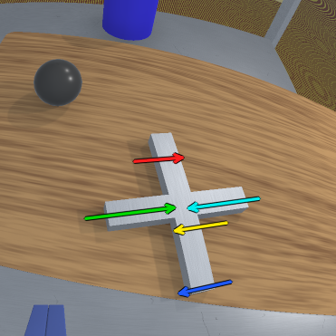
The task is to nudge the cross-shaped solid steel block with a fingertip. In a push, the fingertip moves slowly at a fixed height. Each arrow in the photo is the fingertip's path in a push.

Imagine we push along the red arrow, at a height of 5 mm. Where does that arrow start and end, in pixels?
From [134, 161] to [181, 157]

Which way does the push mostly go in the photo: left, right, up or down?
right

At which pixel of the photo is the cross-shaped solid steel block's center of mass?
[180, 207]

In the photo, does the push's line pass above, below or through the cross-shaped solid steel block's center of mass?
Above it

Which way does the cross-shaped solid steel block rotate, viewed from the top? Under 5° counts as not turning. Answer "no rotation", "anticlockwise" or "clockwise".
clockwise
